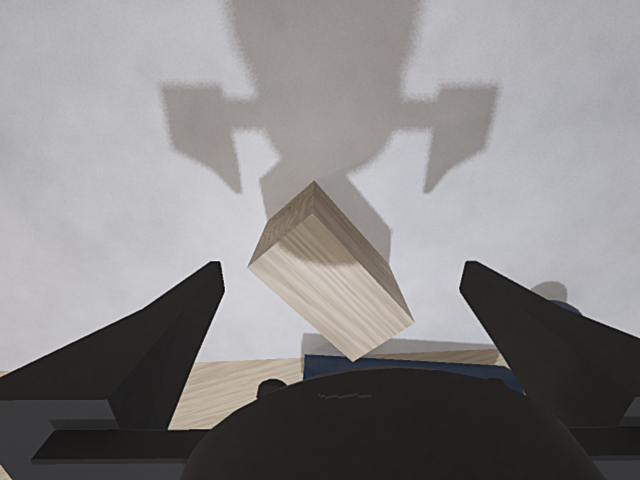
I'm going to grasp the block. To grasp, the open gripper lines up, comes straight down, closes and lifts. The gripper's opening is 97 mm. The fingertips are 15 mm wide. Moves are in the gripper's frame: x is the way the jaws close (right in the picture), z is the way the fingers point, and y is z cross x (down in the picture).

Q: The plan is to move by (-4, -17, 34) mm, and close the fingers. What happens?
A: It slips out as the fingers close.

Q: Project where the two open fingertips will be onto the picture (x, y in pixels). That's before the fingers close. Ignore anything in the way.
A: (229, 208) and (429, 208)

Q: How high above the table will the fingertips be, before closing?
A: 23 mm

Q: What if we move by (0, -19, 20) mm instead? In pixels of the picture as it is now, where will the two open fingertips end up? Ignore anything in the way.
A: (230, 215) and (450, 214)

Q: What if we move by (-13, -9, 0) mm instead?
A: (187, 257) and (434, 256)

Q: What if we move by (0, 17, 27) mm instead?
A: (243, 277) and (431, 276)
